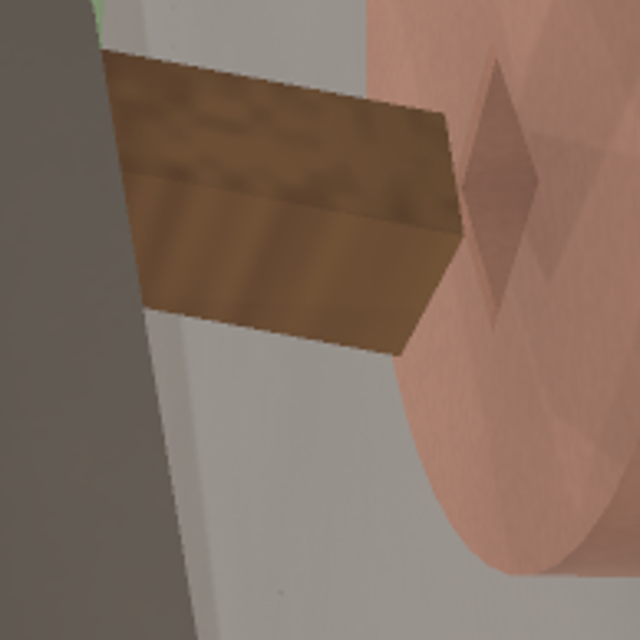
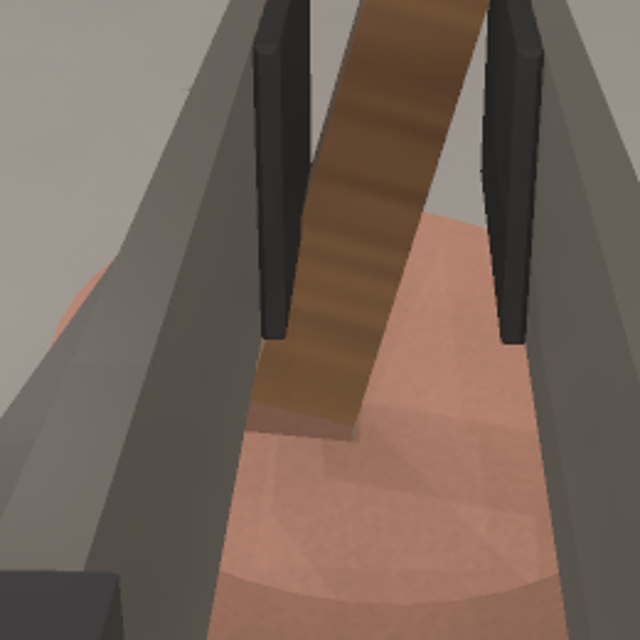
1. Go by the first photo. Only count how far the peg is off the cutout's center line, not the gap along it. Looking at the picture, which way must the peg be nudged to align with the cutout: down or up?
Up
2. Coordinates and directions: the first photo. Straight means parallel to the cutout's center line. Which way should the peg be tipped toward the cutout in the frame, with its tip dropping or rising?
rising
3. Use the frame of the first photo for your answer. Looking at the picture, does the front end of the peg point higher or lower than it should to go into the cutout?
lower
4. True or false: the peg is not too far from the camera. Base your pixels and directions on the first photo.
True
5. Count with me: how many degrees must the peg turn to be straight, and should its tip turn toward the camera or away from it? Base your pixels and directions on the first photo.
3 degrees, toward the camera.
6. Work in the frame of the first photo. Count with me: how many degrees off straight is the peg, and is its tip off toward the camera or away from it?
3 degrees, away from the camera.
